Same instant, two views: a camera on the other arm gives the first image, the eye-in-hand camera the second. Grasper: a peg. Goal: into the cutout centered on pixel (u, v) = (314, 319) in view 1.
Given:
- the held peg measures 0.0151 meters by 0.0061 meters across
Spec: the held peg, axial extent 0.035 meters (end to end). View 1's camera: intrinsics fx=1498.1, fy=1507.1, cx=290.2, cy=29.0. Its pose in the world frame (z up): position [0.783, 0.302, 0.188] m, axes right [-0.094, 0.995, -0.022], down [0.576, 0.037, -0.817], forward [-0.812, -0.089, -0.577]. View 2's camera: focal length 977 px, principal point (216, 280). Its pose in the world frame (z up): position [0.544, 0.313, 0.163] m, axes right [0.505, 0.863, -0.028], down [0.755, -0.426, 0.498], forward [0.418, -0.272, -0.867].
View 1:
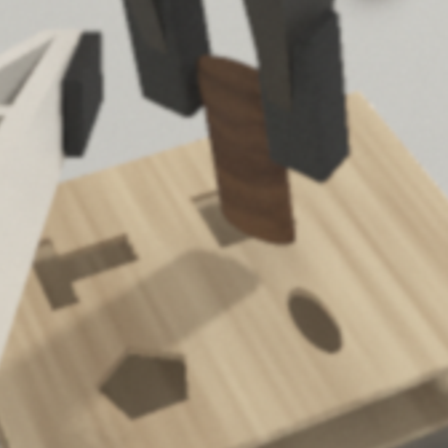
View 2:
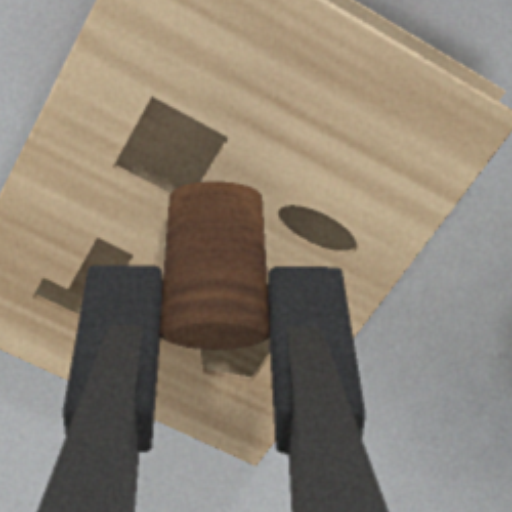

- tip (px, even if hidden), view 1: (258, 225)
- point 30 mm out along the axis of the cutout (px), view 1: (311, 174)
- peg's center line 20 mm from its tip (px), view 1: (246, 142)
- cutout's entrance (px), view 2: (317, 230)
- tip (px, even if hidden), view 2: (215, 195)
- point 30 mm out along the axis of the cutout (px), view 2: (330, 325)
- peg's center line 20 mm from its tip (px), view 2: (215, 269)
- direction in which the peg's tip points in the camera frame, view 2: [0.00, -0.61, 0.79]
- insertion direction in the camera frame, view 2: [0.03, -0.50, 0.87]
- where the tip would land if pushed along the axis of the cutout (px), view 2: (216, 183)
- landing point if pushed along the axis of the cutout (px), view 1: (259, 245)
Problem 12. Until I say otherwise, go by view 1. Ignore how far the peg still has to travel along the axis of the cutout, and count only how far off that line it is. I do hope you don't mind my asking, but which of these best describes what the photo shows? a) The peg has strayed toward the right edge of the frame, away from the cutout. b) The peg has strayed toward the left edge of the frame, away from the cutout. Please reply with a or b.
b
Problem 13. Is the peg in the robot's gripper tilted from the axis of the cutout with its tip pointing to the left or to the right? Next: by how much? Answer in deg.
3.6° right
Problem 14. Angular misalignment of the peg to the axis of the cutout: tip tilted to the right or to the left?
right
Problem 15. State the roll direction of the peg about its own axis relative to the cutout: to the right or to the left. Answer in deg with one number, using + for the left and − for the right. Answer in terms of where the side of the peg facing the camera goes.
-28.8
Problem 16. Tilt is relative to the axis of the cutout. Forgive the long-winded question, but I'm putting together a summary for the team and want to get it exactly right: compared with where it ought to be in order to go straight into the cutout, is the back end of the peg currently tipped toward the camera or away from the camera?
Toward
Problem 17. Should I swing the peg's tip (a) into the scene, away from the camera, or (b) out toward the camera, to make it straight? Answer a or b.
b
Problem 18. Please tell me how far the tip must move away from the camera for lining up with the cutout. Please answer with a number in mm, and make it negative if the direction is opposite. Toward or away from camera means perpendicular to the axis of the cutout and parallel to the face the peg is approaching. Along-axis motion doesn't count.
-17.2
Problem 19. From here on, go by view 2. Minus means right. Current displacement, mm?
16.7 mm
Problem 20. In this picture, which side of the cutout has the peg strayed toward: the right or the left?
It has strayed toward the left.
